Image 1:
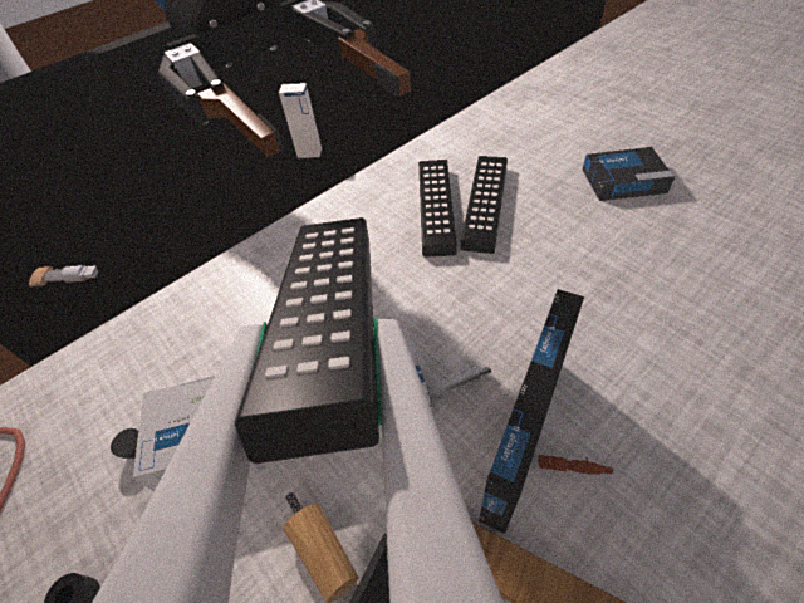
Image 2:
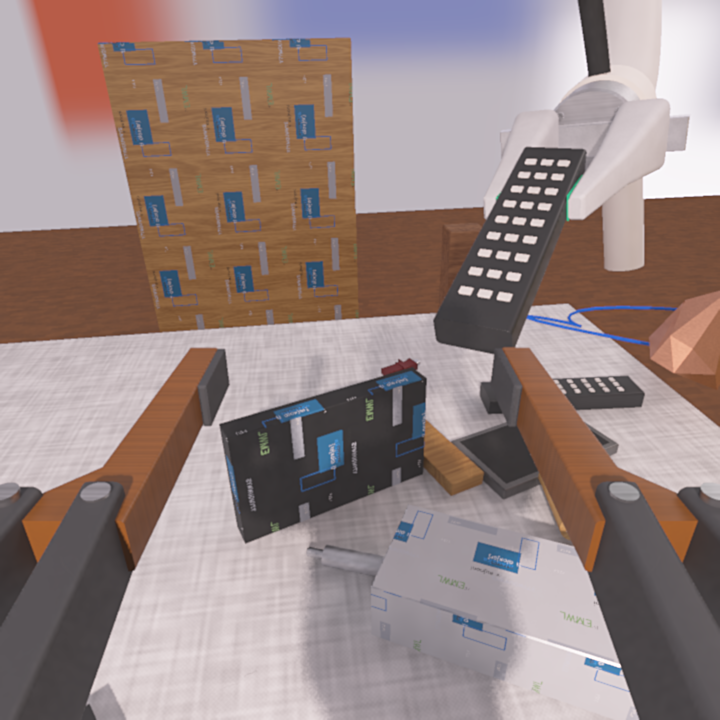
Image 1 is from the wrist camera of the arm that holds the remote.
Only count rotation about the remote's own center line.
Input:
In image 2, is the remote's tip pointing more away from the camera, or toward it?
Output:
Toward
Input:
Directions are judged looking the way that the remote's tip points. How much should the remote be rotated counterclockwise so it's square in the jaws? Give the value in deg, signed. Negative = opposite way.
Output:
-6.6
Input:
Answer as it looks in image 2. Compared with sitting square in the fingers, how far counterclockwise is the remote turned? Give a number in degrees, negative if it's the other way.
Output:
-6.6
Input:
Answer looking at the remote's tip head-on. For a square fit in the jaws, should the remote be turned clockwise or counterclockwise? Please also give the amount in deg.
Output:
Counterclockwise, 6.6°
